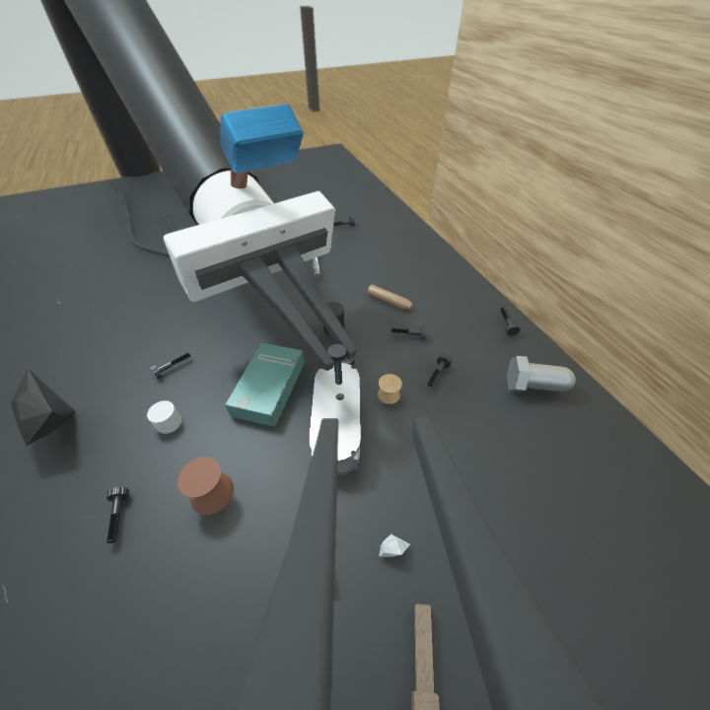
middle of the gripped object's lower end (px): (338, 382)
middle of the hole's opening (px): (340, 396)
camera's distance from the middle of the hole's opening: 31.6 cm
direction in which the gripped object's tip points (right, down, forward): [0.01, 0.69, 0.72]
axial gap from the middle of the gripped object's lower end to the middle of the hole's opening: 19.4 mm
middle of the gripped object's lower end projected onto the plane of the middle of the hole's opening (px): (339, 395)
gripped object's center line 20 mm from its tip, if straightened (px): (338, 366)
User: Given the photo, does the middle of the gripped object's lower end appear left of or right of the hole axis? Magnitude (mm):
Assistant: left, 0.2 mm
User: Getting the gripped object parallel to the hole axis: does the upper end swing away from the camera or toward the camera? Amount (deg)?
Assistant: toward, 3°
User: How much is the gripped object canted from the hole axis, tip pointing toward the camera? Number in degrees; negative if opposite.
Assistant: 3
